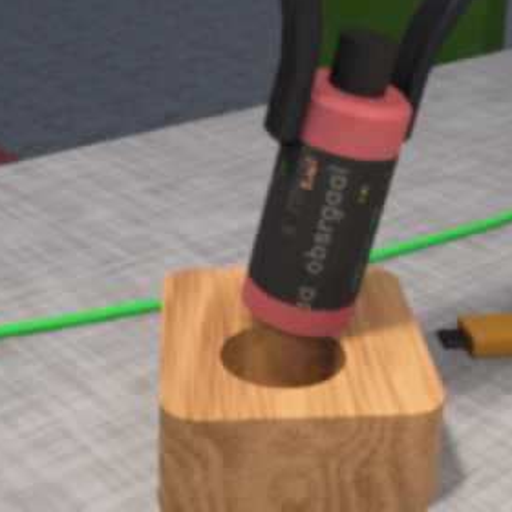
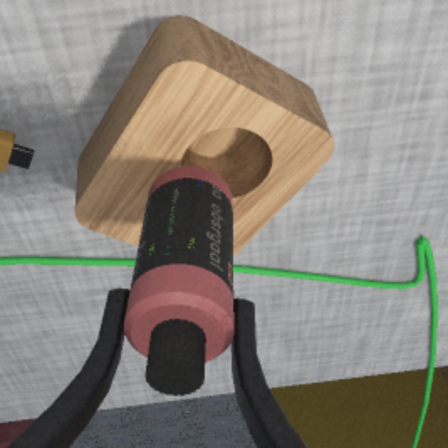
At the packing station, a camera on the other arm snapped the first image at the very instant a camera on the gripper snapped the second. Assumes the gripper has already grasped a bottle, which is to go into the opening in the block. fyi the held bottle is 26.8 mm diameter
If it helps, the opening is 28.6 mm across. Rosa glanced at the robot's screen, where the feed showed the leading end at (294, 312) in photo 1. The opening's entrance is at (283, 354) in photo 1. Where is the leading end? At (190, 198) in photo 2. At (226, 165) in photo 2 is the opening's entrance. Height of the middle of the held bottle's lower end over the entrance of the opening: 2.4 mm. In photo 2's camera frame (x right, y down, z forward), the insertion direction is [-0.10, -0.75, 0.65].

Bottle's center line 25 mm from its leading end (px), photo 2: (186, 249)
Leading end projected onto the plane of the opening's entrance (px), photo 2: (190, 193)
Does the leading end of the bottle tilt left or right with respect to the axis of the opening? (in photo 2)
Right
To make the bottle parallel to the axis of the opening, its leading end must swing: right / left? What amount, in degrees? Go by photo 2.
7° left
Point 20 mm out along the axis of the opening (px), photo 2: (235, 211)
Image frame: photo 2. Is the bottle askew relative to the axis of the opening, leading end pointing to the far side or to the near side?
Far side
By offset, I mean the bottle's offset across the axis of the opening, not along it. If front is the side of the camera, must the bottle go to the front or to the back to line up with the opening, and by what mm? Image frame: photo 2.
To the front, 9.2 mm.
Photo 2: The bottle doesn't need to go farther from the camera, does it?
No, it doesn't.
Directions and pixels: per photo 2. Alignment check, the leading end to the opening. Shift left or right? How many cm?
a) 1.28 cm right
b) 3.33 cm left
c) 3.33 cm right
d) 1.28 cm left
a
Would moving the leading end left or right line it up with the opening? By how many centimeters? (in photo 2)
1.28 cm right
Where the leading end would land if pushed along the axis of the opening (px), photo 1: (293, 321)
